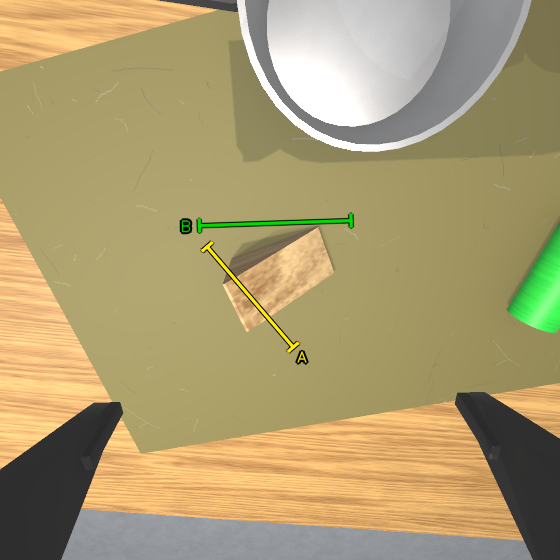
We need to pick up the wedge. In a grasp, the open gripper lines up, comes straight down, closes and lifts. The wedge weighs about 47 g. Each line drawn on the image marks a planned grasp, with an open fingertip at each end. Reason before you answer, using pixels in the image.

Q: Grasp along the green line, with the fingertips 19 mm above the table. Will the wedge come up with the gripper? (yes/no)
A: Open fingertips: (199, 225) and (351, 220)
Way in: clear.
Between the pads: nothing. They close 15 mm to the side of it.
Answer: no
